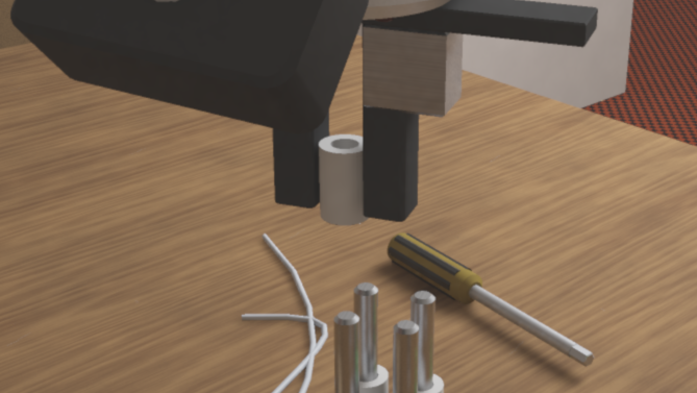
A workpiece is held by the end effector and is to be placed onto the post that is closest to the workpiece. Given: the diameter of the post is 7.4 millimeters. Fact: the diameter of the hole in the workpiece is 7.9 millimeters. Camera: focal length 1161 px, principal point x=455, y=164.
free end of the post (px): x=346, y=315
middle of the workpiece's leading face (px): x=345, y=215
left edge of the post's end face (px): x=337, y=315
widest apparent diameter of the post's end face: 17 px
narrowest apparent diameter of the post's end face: 9 px
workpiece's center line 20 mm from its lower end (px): x=344, y=149
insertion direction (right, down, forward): [-0.03, 0.92, 0.39]
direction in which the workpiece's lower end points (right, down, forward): [-0.03, 0.92, 0.39]
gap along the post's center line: 32.0 mm
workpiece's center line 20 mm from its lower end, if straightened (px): x=344, y=149
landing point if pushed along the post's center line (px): x=346, y=315
